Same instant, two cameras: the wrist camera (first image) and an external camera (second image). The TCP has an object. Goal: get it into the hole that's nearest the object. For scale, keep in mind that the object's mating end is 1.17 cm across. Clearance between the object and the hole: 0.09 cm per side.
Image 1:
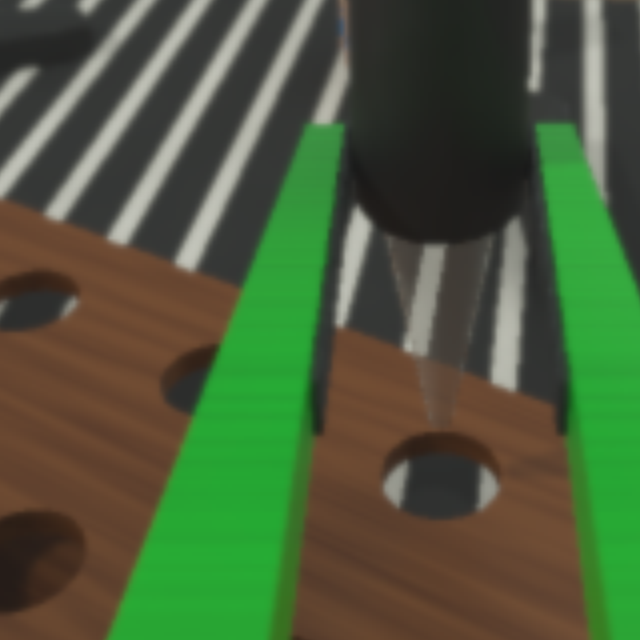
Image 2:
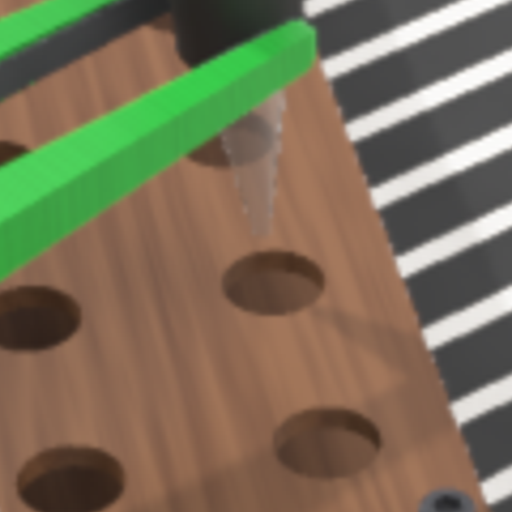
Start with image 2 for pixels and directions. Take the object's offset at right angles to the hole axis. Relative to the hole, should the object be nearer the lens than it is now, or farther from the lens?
Farther

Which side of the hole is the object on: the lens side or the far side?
the lens side

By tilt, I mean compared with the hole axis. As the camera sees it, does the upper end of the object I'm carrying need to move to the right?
Yes

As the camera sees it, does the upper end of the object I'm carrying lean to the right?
No

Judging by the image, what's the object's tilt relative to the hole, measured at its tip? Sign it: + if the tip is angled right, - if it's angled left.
4°

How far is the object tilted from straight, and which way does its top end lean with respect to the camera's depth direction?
3 degrees, top end toward the camera

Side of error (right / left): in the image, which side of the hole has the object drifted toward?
Left

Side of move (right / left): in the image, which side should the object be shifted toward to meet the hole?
Right
